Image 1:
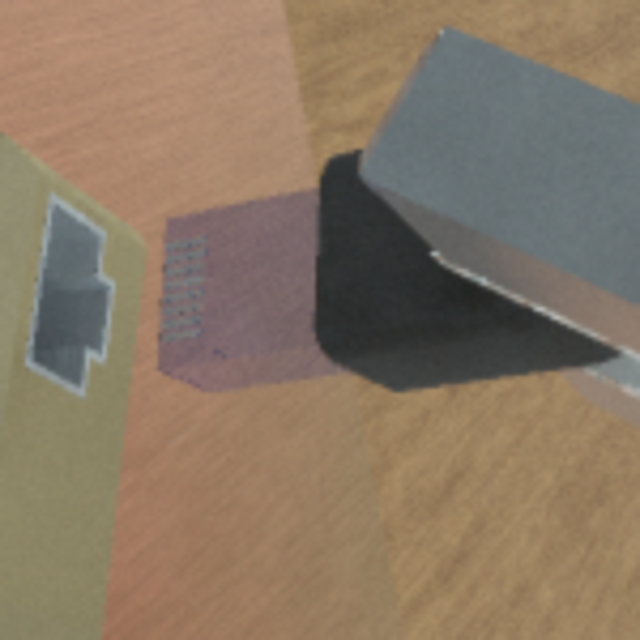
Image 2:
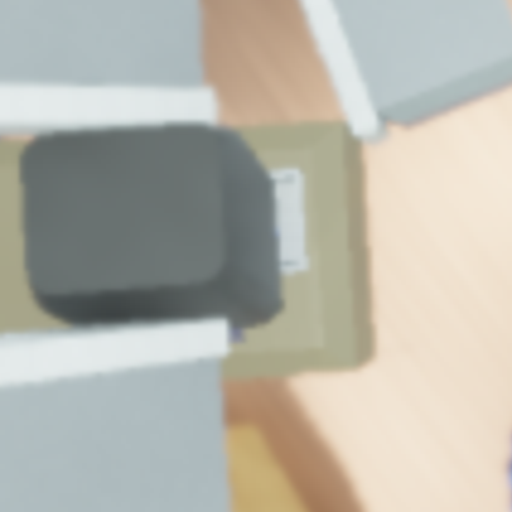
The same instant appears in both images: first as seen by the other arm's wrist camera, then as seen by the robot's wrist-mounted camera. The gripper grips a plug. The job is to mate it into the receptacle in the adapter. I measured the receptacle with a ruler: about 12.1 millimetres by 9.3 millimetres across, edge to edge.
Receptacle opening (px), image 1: (66, 296)
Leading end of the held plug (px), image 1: (186, 306)
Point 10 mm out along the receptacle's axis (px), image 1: (185, 288)
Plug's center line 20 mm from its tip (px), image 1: (422, 265)
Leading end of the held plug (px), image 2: (209, 275)
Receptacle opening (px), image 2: (224, 224)
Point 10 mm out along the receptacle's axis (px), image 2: (200, 226)
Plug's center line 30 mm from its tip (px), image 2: (141, 222)
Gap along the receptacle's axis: 8.0 mm
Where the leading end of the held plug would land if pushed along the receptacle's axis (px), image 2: (227, 271)
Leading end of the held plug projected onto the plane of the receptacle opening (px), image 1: (93, 312)
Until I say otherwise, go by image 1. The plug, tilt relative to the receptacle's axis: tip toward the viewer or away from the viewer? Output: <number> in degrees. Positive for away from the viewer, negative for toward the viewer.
+7
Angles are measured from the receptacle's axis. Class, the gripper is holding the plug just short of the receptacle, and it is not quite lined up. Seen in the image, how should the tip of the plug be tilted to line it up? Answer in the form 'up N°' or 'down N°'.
up 6°
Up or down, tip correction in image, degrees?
Up 6°
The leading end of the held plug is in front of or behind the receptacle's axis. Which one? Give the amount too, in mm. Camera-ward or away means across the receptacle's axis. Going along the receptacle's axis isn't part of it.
Behind, 3.6 mm
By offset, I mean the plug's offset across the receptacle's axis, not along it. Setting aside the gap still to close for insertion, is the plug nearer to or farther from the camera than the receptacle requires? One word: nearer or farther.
farther
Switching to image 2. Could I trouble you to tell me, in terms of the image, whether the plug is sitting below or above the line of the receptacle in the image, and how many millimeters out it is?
Below, 3.9 mm
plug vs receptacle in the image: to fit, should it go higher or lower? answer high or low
high
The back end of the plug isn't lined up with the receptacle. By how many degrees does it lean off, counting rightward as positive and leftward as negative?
+2°
